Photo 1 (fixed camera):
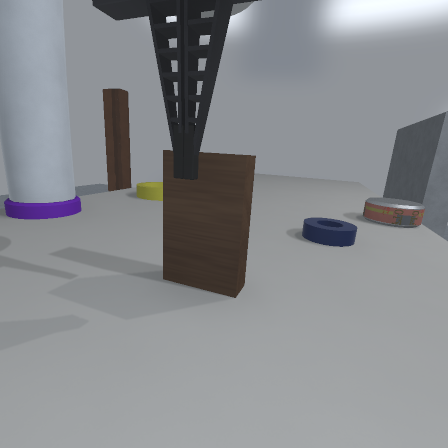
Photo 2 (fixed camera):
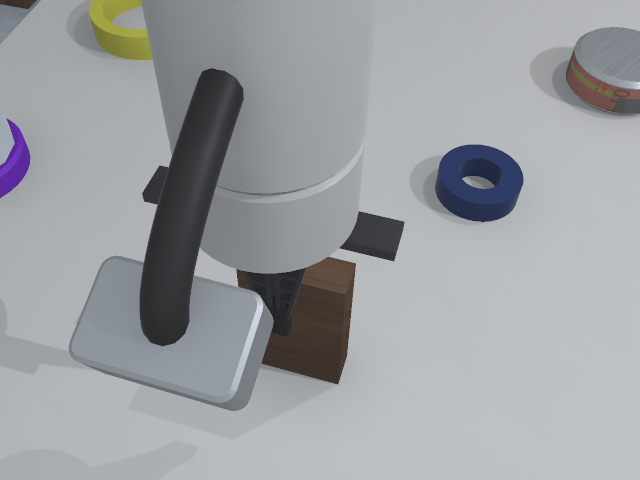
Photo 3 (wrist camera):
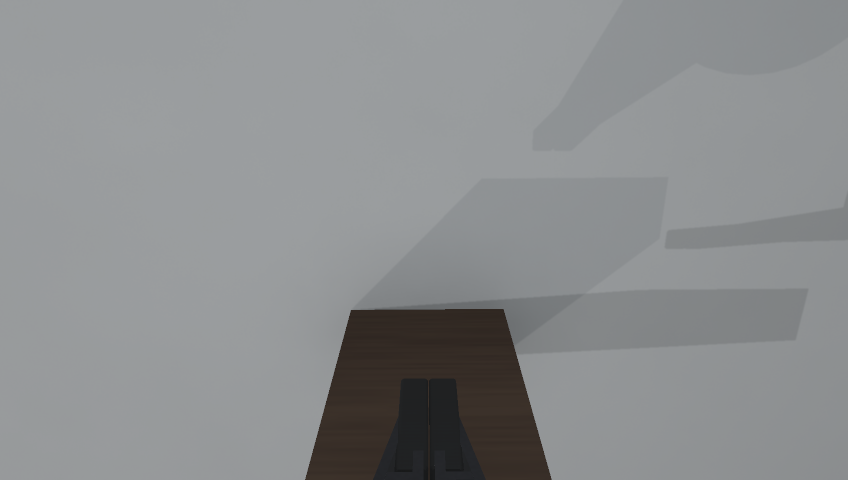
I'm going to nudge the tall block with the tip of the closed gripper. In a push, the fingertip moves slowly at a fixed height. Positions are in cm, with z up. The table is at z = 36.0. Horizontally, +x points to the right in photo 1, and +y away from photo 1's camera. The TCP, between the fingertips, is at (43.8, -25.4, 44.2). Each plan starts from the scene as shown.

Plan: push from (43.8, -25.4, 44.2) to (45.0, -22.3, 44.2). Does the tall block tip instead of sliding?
Yes

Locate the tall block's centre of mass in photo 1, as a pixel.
(206, 221)

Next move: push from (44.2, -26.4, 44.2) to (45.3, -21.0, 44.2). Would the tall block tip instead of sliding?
Yes.
